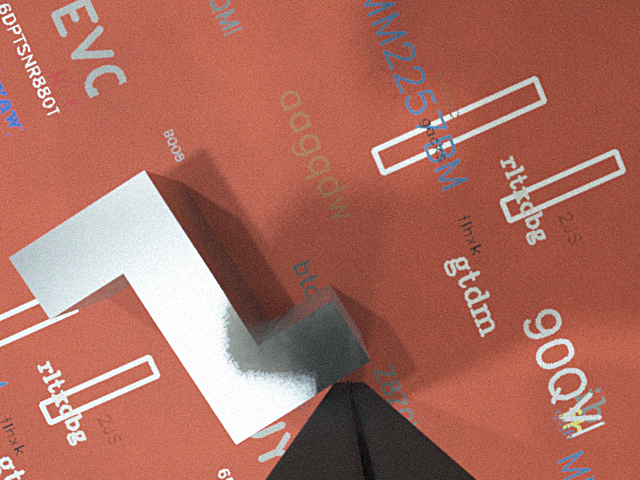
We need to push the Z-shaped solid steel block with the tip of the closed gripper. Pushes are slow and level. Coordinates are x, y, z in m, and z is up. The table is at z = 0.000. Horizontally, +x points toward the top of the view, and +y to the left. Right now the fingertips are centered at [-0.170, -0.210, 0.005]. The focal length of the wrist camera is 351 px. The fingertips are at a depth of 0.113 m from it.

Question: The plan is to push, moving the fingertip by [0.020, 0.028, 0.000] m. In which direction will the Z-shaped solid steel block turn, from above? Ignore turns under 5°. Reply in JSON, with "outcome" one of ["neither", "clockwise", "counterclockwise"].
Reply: {"outcome": "neither"}
